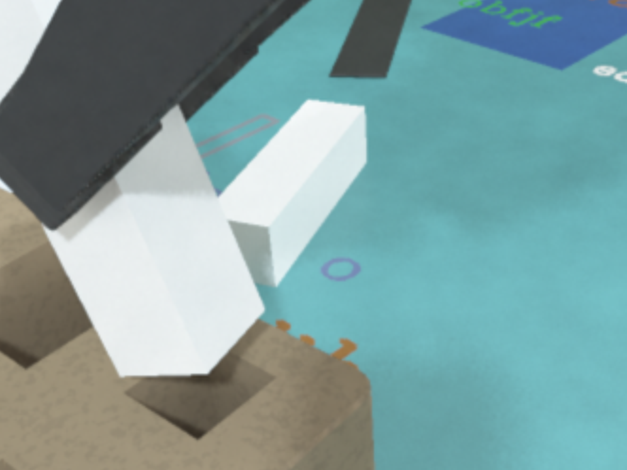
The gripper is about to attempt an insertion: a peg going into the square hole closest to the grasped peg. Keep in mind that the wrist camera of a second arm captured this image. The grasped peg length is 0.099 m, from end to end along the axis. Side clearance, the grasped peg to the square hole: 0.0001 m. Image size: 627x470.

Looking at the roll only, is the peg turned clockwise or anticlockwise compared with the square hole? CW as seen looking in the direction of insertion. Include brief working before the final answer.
Across its lower end, its midline runs from [162, 375] to [222, 312]
Matched to the square hole, that would run from [152, 374] to [232, 313]
So it's rolled about 15° anticlockwise
Answer: Anticlockwise

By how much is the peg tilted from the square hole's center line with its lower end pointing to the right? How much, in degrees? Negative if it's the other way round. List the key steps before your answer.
Lower end at [193, 342]
50 mm back along its center line: [103, 151]
If it were straight, that would be at [158, 157]
The difference has a component of 53.8 px to the left
At about 4.81 px/mm, that's 53.8 / 4.81 = 11.2 mm
Its upper end leans asin(11.2 / 50) = 13° that way, so its lower end points to the right
Answer: 13

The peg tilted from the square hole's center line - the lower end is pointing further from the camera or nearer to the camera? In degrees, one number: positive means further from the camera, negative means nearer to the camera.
-15

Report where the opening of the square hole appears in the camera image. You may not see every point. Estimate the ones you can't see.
[200, 385]

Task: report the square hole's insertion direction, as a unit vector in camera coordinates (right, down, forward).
[0.05, 0.80, 0.59]

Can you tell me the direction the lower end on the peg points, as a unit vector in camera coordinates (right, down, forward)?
[0.32, 0.85, 0.41]

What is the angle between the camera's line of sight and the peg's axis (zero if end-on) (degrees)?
66°

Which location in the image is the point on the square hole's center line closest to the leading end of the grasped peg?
[192, 345]

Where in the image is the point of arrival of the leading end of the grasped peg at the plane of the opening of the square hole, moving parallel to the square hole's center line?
[201, 382]
